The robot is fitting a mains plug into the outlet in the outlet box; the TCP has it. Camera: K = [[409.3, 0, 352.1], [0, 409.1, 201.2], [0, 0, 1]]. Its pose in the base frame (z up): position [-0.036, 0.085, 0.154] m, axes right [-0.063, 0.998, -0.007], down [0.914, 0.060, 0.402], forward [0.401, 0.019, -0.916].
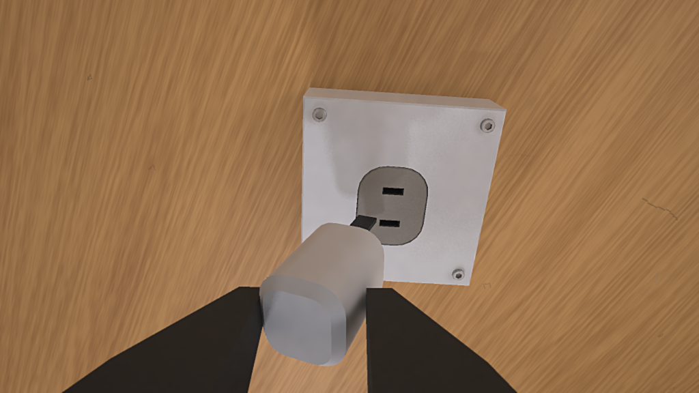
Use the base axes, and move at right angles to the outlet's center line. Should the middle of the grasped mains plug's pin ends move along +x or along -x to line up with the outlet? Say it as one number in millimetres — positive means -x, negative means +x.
5.5

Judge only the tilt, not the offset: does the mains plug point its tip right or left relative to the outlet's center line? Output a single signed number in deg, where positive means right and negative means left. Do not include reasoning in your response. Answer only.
20.7

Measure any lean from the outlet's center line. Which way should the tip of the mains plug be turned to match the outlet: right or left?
Left

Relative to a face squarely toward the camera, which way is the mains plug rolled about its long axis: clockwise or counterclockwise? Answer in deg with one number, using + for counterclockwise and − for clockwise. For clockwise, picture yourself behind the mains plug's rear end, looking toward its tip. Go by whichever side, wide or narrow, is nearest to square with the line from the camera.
31.0

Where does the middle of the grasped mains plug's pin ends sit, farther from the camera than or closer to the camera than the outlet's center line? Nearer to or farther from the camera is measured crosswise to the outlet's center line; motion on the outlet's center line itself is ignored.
Farther

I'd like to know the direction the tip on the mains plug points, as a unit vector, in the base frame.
[-0.02, 0.36, -0.93]

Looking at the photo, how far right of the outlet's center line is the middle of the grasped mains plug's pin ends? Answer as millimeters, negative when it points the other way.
-9.3

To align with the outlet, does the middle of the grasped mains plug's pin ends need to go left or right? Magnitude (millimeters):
Right, 9.3 mm

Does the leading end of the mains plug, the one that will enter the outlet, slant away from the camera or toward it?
away
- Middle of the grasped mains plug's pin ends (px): (367, 234)
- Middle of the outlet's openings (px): (391, 207)
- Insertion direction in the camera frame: [0.01, -0.40, 0.92]
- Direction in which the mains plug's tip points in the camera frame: [0.36, -0.37, 0.86]
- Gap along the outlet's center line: 11.3 mm
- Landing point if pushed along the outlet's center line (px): (366, 219)
